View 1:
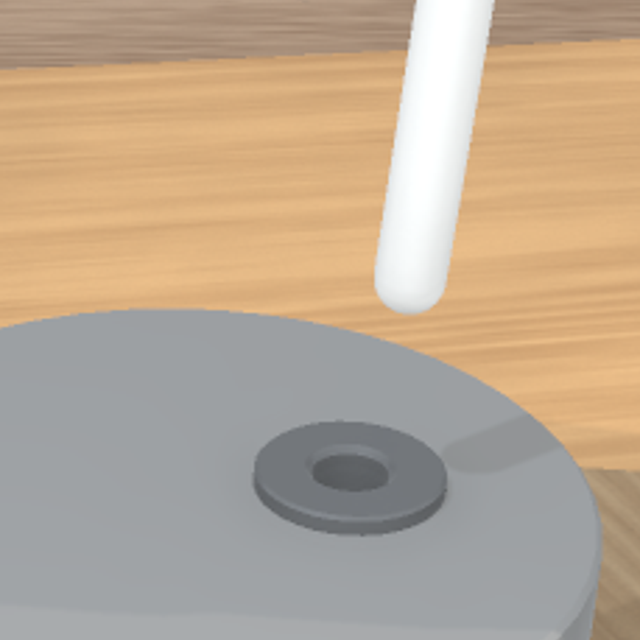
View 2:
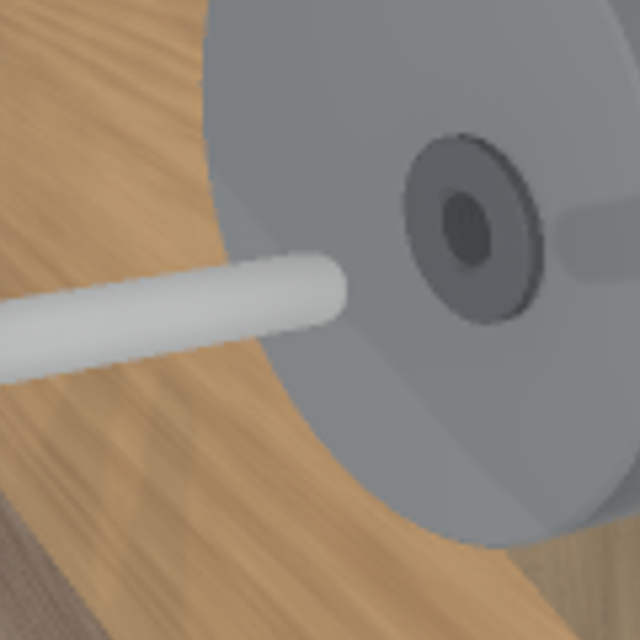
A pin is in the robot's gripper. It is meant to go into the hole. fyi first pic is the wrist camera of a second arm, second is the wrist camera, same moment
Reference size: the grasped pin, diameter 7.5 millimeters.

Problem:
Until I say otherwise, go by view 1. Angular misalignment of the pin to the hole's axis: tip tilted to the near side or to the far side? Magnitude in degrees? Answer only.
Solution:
6 deg to the near side
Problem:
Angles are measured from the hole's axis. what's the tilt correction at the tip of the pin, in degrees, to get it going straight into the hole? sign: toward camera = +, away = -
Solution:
-6°
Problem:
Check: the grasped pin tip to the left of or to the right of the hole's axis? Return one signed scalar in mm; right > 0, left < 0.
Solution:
4.4
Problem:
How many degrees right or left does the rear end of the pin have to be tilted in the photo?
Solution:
4° left.
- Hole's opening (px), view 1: [350, 467]
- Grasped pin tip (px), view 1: [404, 311]
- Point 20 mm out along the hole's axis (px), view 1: [362, 299]
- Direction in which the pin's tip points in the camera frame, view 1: [-0.13, 0.87, 0.48]
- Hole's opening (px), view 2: [460, 230]
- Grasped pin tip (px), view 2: [337, 283]
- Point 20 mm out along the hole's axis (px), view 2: [306, 260]
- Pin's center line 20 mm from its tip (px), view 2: [178, 311]
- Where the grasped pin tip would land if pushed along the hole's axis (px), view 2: [486, 253]
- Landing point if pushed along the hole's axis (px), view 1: [391, 469]
